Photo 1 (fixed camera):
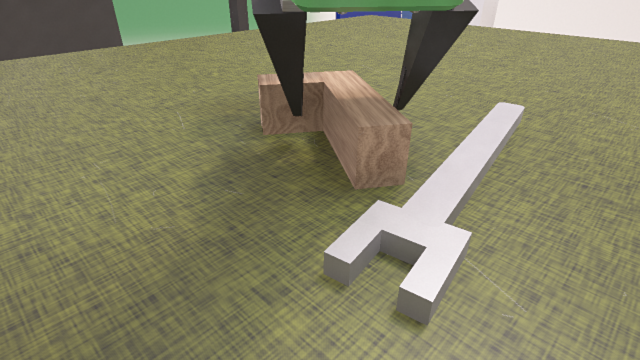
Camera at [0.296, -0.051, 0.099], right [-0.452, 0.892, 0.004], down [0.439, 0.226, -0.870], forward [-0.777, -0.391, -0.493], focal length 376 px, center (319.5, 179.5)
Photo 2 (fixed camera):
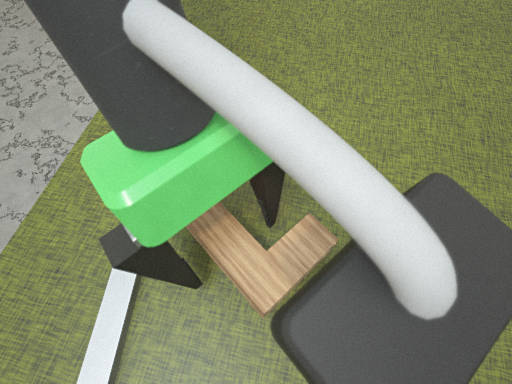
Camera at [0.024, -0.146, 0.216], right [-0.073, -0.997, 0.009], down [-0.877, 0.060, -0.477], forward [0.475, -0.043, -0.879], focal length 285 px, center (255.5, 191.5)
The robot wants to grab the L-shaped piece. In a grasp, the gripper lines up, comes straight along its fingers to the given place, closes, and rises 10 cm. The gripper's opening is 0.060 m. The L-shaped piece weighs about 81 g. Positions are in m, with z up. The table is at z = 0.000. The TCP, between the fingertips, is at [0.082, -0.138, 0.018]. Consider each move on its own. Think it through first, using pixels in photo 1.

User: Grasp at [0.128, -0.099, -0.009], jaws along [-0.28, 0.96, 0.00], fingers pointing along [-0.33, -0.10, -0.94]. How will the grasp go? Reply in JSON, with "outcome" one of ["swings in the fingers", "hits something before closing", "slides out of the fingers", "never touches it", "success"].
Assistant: Open fingertips: [325, 190] and [438, 202]
Their height above the table: -0.009 m
Way in: a finger hits the wrench at [447, 178].
Answer: {"outcome": "hits something before closing"}

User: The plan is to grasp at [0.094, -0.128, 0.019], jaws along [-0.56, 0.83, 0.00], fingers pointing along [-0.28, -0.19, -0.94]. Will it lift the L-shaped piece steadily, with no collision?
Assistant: Open fingertips: [306, 120] and [404, 116]
Their height above the table: 0.019 m
Way in: clear.
The fingers overlap it by 0.016 m from their tips.
Width at the pads: 0.026 m
Once gripped, the pads press on it head-on.
Weight: about 81 g
Center of mass: [334, 114]
The pads can hold that.
Answer: Yes.

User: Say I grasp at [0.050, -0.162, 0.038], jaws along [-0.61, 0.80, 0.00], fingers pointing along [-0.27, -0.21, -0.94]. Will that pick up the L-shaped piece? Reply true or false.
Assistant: Open fingertips: [293, 67] and [377, 64]
Their height above the table: 0.038 m
Way in: clear.
Between the pads: nothing. They close 0.004 m short of it.
Answer: false

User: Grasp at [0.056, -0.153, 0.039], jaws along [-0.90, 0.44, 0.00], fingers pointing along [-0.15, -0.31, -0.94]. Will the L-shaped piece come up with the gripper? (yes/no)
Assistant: Open fingertips: [309, 74] and [376, 62]
Their height above the table: 0.039 m
Way in: clear.
Between the pads: nothing. They close 0.005 m short of it.
Answer: no

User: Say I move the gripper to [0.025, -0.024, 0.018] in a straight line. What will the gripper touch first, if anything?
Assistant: Path of the gripper's tip: [348, 111] to [548, 112]
Height above the table: 0.018 m to 0.018 m
After 0.018 m, a finger hits the L-shaped piece at [329, 112].
Answer: The L-shaped piece

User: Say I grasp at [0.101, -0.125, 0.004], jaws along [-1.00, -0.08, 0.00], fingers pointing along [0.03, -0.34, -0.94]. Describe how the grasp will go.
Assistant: Open fingertips: [339, 169] and [369, 130]
Their height above the table: 0.004 m
Way in: a finger hits the L-shaped piece at [365, 120].
Answer: A finger hits the L-shaped piece on the way in.
